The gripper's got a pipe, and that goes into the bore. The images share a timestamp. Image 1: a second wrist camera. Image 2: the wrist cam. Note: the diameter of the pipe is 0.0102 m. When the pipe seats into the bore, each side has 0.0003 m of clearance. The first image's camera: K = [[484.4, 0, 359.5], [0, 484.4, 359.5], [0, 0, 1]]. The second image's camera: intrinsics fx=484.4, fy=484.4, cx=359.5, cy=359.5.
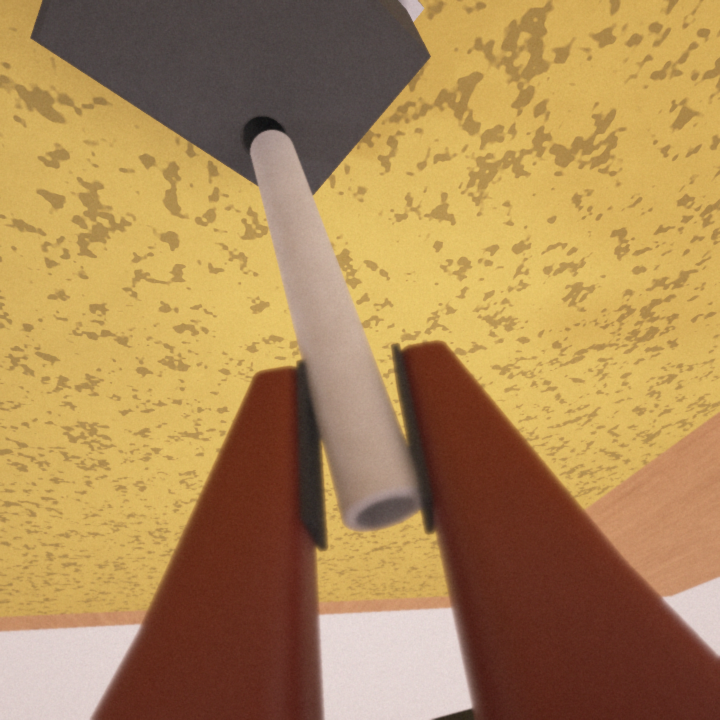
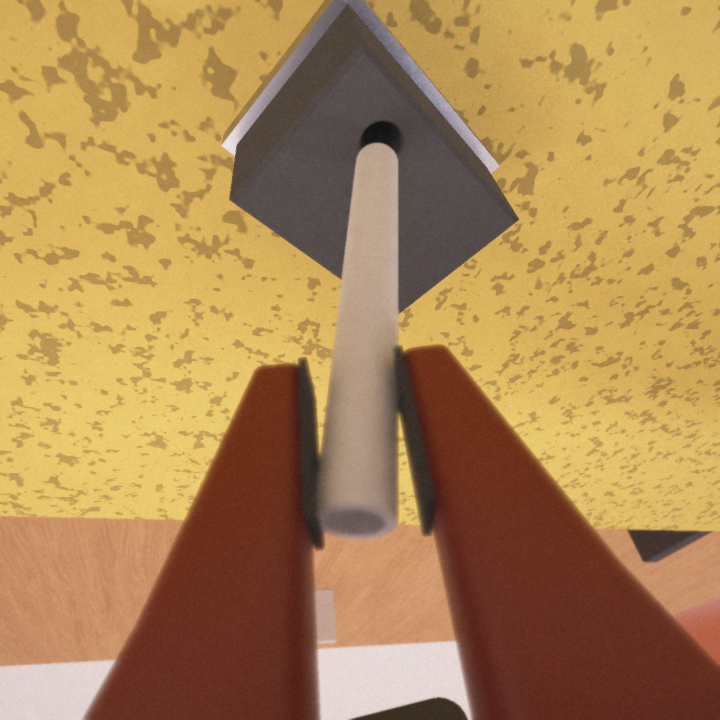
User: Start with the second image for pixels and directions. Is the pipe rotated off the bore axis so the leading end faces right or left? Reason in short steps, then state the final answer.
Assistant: Leading end at (377, 163)
50 mm back along its center line: (368, 298)
If it were straight, that would be at (416, 295)
The difference has a component of 45.6 px left
At about 5.75 px/mm, that's 45.6 / 5.75 = 7.9 mm
Its back end leans asin(7.9 / 50) = 9° that way, so its leading end points right
So: right

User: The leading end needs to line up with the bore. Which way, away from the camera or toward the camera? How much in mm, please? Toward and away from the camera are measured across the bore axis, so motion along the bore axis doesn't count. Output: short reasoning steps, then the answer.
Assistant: The second image: leading end at (377, 163), bore at (381, 143)
The first image: leading end at (272, 152), bore at (264, 139)
Let g be the gap along the axis, d the offset away from the second image's camera, and s the offset to the right in the second image
s ≈ -2.5 mm
In the second image it looks 3.8 mm out along the axis: 0.42 g + 0.91 d + 0.02 s = 3.8
In the first image it looks 2.5 mm out along the axis: 0.44 g - 0.74 d + 0.51 s = 2.5
Solving: g = 8.8 mm, d = 0.2 mm
So: toward, 0.2 mm
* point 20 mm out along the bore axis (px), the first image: (262, 182)
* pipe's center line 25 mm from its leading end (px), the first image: (290, 209)
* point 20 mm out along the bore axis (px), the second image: (393, 181)
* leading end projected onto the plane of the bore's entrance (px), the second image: (372, 148)
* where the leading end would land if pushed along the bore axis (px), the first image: (273, 134)

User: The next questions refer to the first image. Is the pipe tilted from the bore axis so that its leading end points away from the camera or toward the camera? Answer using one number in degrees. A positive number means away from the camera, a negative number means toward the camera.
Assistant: +3

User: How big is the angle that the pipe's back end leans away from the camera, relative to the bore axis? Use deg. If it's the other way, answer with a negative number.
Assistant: -3
